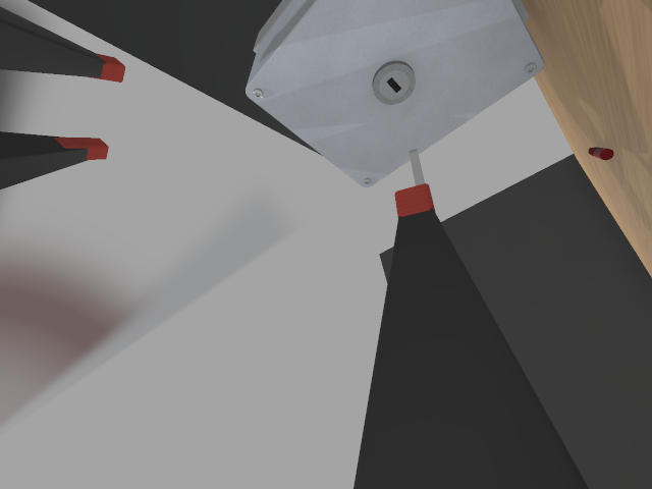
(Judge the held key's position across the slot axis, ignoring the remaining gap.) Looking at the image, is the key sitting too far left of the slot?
No
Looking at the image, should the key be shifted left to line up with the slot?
Yes
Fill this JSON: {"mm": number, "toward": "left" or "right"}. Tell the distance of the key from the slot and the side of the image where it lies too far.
{"mm": 2, "toward": "right"}
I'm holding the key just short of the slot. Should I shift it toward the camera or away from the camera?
I should shift it away from the camera.
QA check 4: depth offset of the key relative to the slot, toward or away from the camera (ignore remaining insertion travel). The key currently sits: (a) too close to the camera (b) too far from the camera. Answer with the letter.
a
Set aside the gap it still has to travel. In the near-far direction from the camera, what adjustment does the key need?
Move it farther from the camera.
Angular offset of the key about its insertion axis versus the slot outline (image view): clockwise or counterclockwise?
clockwise
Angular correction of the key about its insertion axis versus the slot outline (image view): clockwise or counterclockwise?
counterclockwise
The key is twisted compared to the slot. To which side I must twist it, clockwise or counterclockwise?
Counterclockwise
